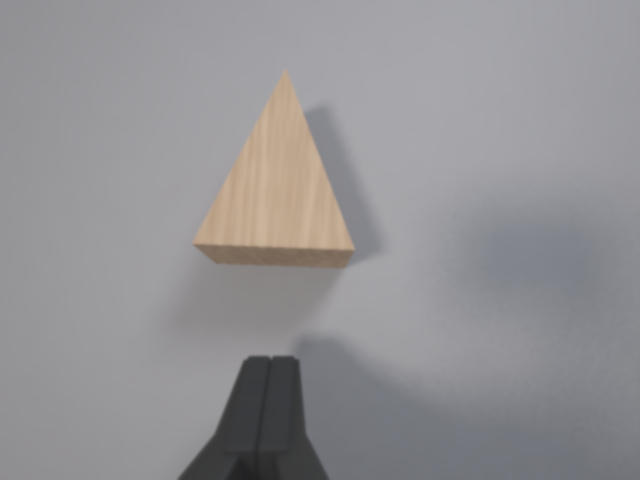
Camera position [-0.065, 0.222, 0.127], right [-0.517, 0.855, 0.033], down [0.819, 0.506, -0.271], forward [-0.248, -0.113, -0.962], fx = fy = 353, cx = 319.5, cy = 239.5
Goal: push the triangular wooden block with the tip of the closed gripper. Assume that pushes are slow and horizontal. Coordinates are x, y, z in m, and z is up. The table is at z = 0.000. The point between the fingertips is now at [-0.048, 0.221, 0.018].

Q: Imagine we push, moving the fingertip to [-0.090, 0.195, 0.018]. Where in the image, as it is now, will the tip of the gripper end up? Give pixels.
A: [277, 227]

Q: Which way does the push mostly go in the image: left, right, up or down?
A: up

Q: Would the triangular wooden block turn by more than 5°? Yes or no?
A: No
